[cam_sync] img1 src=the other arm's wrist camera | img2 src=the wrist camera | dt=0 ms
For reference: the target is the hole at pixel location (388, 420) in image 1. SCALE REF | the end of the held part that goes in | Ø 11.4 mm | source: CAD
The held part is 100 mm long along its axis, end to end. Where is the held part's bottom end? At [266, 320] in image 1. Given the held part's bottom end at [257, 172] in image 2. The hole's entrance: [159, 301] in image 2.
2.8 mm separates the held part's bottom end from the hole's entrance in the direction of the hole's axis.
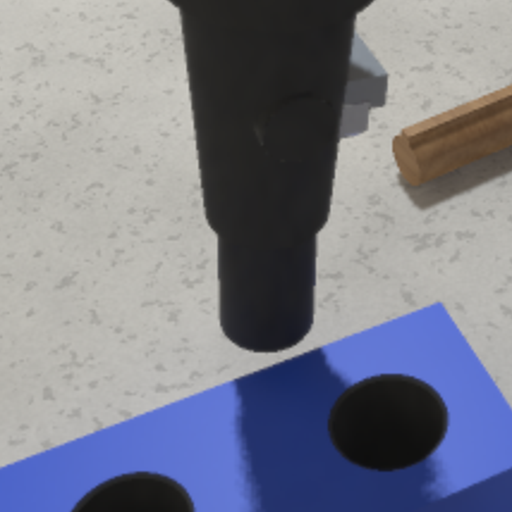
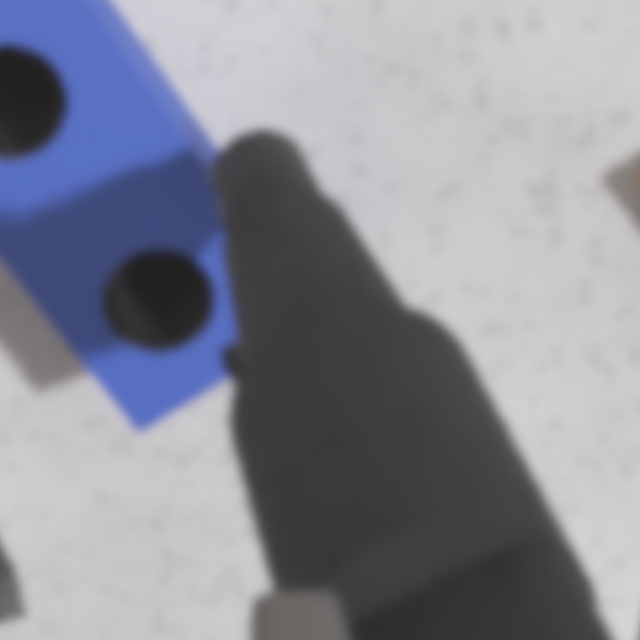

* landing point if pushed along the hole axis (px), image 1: [269, 335]
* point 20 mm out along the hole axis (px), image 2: [169, 375]
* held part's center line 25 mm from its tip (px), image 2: [300, 278]
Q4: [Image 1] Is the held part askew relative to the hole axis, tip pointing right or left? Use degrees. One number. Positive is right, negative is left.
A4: -7
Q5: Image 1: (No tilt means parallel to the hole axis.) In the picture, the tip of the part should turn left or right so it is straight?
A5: right
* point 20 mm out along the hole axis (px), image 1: [378, 304]
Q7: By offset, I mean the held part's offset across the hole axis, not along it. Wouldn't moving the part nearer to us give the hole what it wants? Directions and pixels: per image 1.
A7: Yes
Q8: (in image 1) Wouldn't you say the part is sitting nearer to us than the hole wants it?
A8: No
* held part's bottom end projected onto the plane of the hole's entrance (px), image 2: [255, 164]
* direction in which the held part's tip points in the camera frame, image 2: [-0.06, -0.50, 0.86]
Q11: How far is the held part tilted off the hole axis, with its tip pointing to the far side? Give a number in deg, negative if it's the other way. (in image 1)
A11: -1
